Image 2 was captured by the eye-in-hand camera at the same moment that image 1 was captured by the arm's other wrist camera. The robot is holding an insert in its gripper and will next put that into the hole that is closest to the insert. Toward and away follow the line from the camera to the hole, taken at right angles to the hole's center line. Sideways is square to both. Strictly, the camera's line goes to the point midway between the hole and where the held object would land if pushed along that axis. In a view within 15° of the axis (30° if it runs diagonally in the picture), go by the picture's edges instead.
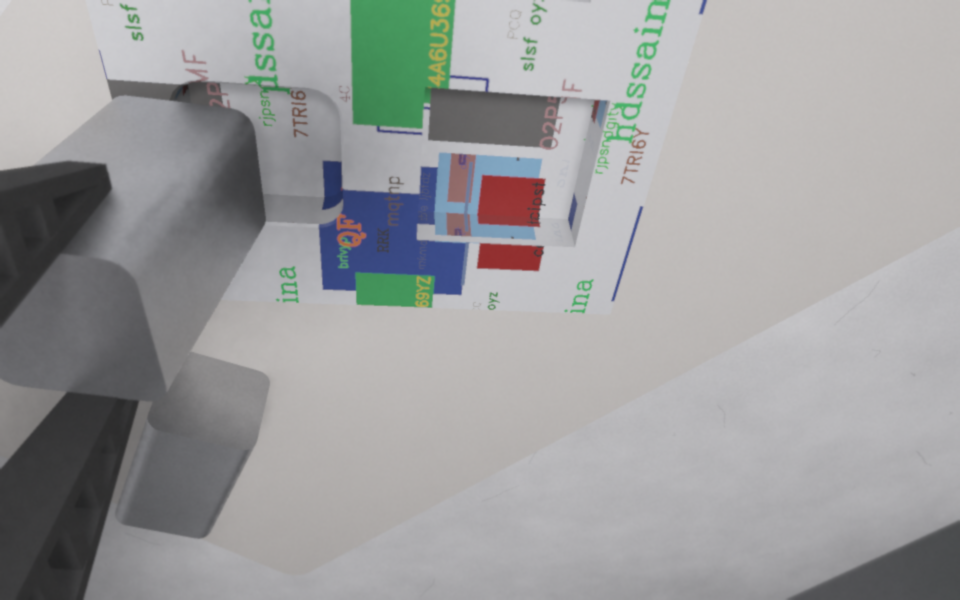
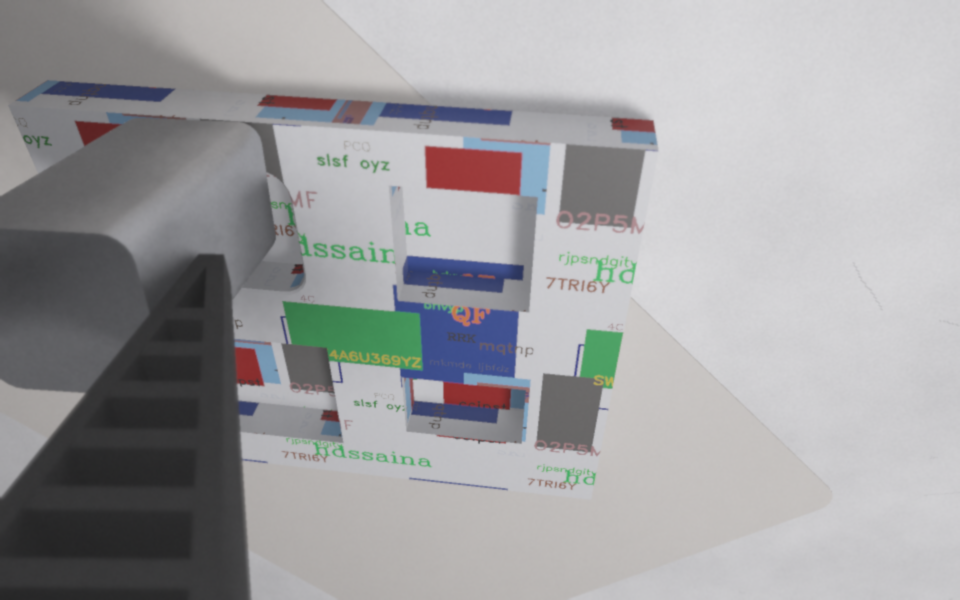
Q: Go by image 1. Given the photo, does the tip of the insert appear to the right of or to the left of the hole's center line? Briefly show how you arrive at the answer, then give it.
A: Tip at (191, 168), hole at (262, 160)
Gap along the axis ≈ 4.0 mm
Pushed straight in, it lands at (195, 159)
Its miss has a component of 62.3 px to the left
Scale that way ≈ 4.55 px/mm
Offset = 62.3 / 4.55 = 13.7 mm
Answer: left
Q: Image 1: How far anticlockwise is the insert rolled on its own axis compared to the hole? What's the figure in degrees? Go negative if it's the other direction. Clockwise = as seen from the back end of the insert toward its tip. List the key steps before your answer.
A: Across its tip, its midline runs from (122, 159) to (260, 176)
Matched to the hole, that would run from (121, 159) to (260, 177)
So it's rolled about 1° anticlockwise
Answer: +1
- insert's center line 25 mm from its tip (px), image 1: (142, 226)
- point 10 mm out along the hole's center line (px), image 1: (254, 182)
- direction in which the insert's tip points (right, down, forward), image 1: [0.07, -0.62, 0.78]
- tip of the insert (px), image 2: (201, 187)
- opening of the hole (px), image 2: (226, 232)
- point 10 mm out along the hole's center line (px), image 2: (209, 255)
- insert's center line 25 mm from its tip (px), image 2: (150, 234)
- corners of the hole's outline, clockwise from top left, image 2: (135, 162), (284, 173), (307, 295), (176, 283)
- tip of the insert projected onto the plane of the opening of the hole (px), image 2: (209, 178)
